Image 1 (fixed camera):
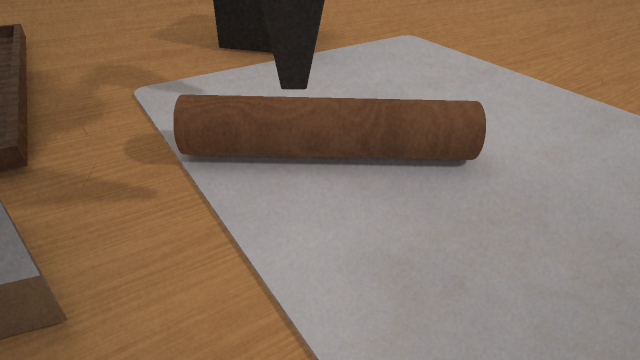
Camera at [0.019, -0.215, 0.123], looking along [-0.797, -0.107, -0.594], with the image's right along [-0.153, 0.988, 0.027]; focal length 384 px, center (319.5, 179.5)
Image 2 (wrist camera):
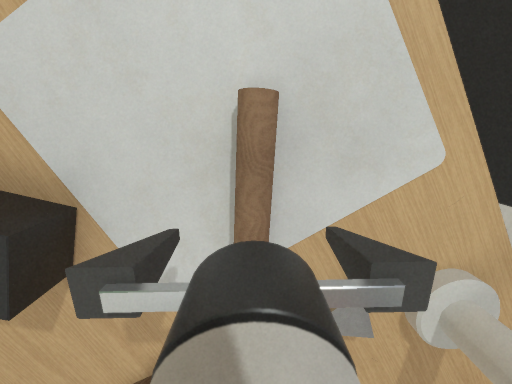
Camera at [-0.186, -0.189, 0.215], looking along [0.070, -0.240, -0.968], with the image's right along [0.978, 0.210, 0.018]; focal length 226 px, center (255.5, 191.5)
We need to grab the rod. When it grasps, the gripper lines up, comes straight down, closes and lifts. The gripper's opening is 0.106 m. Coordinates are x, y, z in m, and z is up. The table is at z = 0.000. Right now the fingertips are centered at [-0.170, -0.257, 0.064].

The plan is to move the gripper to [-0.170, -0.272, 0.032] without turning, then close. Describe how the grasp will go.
It slips out as the fingers close.

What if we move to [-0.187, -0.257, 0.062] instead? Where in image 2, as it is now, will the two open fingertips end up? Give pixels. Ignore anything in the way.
[158, 228] and [303, 226]

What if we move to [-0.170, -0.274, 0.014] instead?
[193, 228] and [304, 226]

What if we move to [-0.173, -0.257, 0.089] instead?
[162, 250] and [333, 247]

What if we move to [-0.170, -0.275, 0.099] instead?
[157, 287] and [335, 284]

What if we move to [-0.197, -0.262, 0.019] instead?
[164, 212] and [280, 210]

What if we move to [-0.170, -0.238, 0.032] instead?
[194, 198] and [319, 196]

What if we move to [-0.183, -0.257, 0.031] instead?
[176, 214] and [299, 213]

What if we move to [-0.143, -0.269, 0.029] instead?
[220, 235] and [338, 233]
